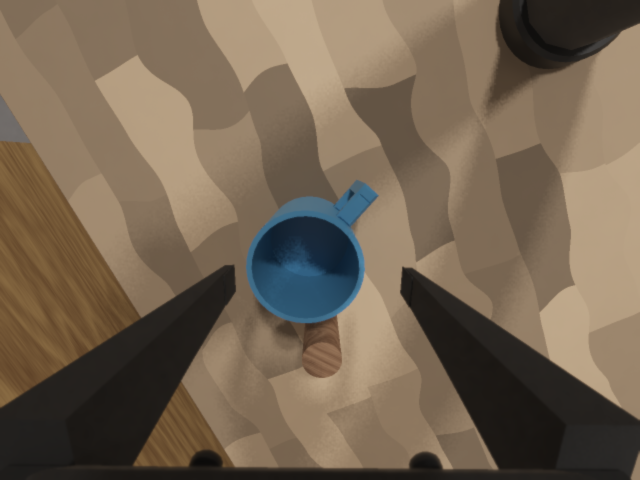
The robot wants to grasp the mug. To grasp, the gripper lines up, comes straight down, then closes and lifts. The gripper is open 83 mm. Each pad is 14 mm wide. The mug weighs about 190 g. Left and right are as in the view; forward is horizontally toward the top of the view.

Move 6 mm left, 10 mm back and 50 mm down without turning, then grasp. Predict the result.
It's held firmly, and lifts cleanly.

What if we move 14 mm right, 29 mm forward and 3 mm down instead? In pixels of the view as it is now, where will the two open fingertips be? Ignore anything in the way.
(262, 220) and (432, 222)
